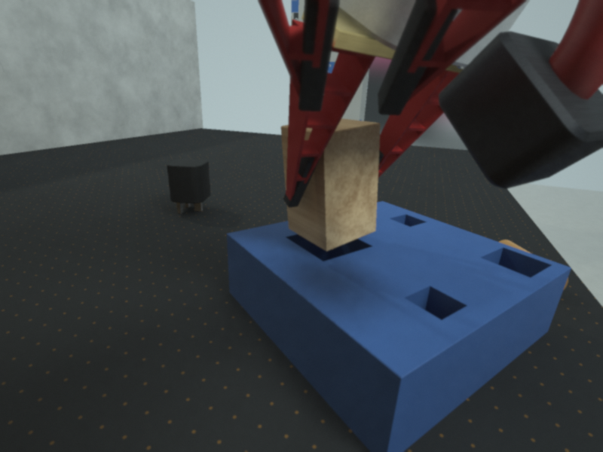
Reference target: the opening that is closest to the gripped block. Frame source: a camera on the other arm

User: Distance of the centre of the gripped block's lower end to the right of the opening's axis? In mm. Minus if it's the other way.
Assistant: +1.3

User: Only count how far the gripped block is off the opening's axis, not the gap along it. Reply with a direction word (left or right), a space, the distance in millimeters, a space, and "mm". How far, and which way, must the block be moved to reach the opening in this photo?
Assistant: left 1.3 mm

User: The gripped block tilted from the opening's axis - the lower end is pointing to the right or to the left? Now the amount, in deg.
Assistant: 5° right

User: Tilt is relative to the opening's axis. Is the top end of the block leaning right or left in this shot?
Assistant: Left.

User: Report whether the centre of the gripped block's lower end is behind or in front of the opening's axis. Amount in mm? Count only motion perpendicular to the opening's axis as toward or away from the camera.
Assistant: 1.2 mm behind

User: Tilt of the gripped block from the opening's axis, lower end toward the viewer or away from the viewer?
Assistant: away

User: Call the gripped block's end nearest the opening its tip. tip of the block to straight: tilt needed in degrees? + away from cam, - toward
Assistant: -4°

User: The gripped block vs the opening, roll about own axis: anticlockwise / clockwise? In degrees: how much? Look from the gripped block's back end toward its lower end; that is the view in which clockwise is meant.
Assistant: 0°
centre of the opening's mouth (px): x=328, y=241
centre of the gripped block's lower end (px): x=331, y=230
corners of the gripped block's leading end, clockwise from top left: x=290, y=229, x=334, y=213, x=374, y=231, x=326, y=251
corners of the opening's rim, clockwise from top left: x=285, y=237, x=332, y=225, x=373, y=246, x=323, y=261
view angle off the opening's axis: 66°
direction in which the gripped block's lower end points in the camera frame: [0.05, 0.90, 0.42]
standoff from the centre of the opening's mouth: 7.1 mm
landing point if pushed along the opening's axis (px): x=330, y=240
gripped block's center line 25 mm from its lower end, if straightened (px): x=334, y=192
